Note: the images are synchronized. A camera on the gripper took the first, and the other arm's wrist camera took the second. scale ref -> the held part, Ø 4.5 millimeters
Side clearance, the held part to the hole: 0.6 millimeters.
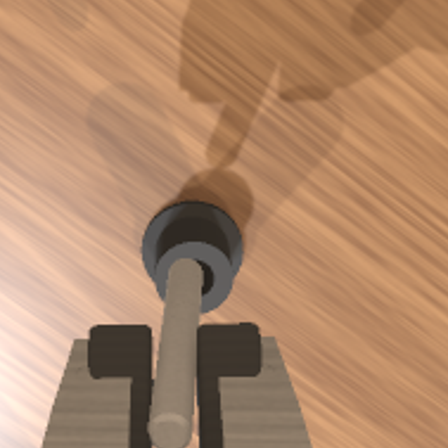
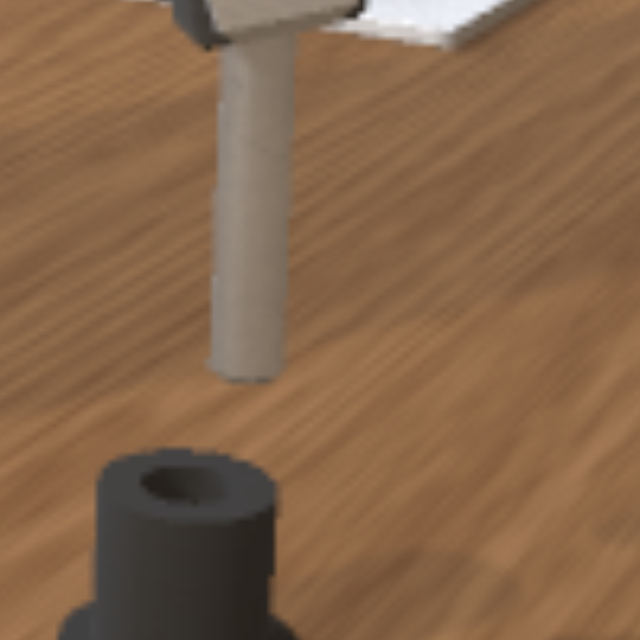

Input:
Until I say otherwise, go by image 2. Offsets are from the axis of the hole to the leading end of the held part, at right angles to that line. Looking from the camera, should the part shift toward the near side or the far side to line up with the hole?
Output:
Near side
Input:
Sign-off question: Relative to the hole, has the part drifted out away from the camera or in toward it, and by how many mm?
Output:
Out away from the camera, 2 mm
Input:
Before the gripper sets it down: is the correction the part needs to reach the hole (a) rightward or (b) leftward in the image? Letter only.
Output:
b
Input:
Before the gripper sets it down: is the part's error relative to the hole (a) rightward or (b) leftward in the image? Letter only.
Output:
a
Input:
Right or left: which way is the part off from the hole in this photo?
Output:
It's off to the right.
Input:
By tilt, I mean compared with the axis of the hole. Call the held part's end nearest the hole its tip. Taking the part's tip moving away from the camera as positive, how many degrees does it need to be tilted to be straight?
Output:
3°
